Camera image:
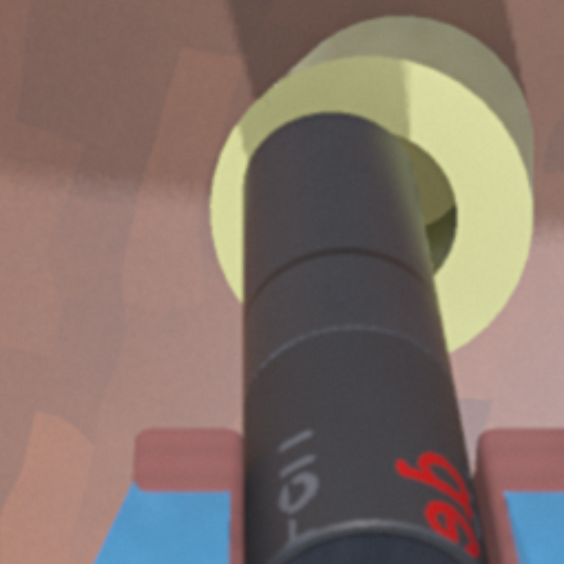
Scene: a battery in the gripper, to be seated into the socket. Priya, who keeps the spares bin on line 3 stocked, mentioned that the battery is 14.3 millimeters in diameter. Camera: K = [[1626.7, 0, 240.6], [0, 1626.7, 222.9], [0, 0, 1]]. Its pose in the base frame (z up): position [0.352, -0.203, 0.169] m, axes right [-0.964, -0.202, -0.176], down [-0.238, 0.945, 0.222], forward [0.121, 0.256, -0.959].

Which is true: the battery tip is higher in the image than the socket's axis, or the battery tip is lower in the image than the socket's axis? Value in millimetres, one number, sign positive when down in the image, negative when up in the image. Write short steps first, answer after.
Tip at [328, 186], socket at [368, 216]
Gap along the axis ≈ 4.5 mm
Pushed straight in, it lands at [335, 176]
Its miss has a component of 39.5 px up in the image
Scale that way ≈ 11.46 px/mm
Offset = 39.5 / 11.46 = 3.4 mm
Answer: -3.4
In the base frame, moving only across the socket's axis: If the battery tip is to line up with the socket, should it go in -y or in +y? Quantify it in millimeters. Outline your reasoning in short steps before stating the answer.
Move right ≈ 2.9 mm, along [-0.98, -0.20, 0.00]
Move down in the image ≈ 3.4 mm, along [-0.20, 0.98, 0.00]
y: 2.9 × -0.2 + 3.4 × 0.98 = 2.8 mm
Answer: +y, 2.8 mm
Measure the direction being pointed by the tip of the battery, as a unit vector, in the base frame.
[0.23, -0.26, -0.94]
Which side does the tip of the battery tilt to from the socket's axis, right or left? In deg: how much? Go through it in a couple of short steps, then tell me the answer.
Tip at [328, 186]
30 mm back along its center line: [349, 406]
If it were straight, that would be at [271, 279]
The difference has a component of 75.9 px right
At about 15.09 px/mm, that's 75.9 / 15.09 = 5.0 mm
Its rear end leans asin(5.0 / 30) = 10° that way, so its tip points left
Answer: left, 10°
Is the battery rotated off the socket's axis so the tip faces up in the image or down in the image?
up
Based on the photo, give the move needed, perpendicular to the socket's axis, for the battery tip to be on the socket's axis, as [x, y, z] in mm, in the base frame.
[-3.6, 2.8, 0.0]
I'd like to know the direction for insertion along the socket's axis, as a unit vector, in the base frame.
[0.00, 0.00, -1.00]
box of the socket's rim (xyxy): [281, 130, 457, 301]
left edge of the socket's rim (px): [281, 213]
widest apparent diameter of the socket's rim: 177 px
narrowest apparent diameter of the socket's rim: 171 px
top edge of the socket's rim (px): [370, 129]
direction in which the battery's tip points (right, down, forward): [0.00, -0.51, 0.86]
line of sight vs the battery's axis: 29°
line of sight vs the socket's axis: 14°
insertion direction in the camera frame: [0.18, -0.22, 0.96]
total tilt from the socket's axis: 20°
